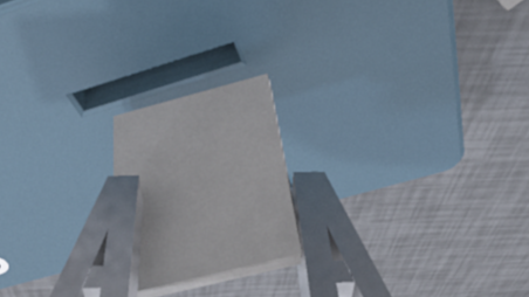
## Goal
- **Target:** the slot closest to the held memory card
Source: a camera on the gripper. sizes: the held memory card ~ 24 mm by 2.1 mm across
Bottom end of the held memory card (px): (191,99)
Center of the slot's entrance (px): (156,80)
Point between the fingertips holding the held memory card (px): (216,191)
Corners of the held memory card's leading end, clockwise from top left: (113,115), (267,72), (270,82), (118,124)
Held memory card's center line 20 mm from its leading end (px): (200,204)
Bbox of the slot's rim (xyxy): [71, 44, 242, 114]
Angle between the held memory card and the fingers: 7 deg
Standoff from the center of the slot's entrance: 3 mm
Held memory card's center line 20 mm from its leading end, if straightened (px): (201,204)
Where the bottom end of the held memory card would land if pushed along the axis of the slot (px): (189,84)

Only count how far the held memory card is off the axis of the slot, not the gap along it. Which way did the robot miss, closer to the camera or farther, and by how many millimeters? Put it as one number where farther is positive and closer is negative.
+1 mm

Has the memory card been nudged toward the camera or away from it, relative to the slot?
Away from it

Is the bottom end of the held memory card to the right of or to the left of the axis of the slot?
Right

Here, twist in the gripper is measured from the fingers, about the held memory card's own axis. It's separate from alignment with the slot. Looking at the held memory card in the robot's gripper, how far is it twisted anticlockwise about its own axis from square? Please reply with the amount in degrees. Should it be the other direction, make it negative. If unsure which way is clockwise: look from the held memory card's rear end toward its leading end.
+16

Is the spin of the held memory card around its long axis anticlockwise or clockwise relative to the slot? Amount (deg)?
2 deg clockwise

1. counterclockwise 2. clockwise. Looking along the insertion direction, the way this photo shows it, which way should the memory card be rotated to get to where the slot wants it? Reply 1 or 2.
1
